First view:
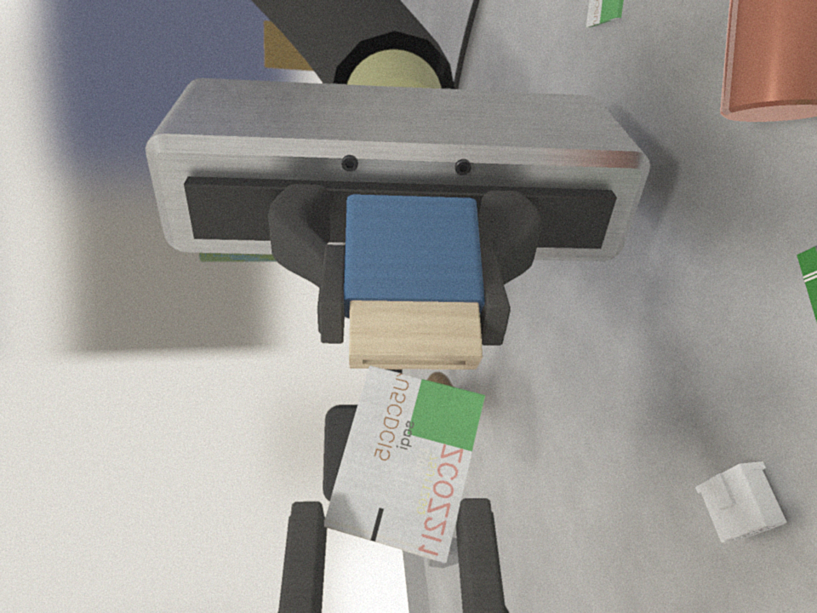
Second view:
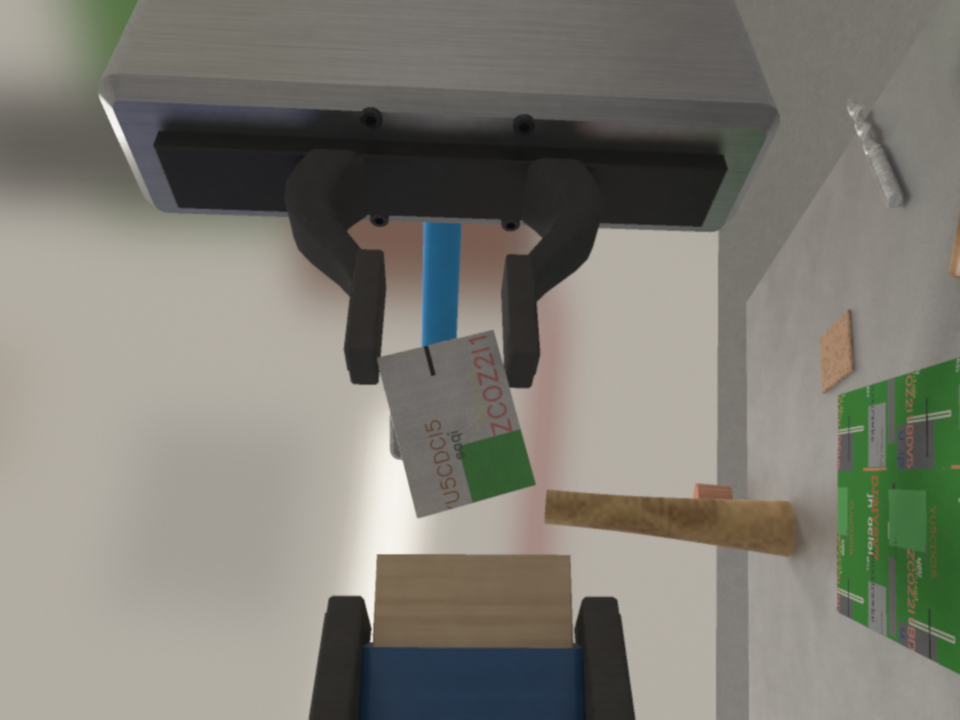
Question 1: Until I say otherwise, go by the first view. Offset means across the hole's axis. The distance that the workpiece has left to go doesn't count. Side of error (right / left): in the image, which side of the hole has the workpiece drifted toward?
Right

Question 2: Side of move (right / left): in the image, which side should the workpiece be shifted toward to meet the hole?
Left

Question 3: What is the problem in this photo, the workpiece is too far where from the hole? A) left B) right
B

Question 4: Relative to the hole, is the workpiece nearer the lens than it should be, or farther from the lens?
Nearer

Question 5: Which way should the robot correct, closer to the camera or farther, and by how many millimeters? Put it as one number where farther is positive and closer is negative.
+18 mm

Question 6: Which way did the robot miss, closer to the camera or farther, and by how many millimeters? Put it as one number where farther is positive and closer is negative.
-18 mm

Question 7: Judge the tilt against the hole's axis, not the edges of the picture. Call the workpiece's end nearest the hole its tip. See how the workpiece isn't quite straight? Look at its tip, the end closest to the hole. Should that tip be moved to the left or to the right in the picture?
Left

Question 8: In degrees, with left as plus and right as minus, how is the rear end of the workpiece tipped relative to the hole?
+16°

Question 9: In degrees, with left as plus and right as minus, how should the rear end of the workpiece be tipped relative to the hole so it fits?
-16°

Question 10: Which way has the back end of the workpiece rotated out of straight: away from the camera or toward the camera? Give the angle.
Away from the camera, 9°

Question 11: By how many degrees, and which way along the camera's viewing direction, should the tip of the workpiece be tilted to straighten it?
9° away from the camera

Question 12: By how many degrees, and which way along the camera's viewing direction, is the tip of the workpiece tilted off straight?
9° toward the camera
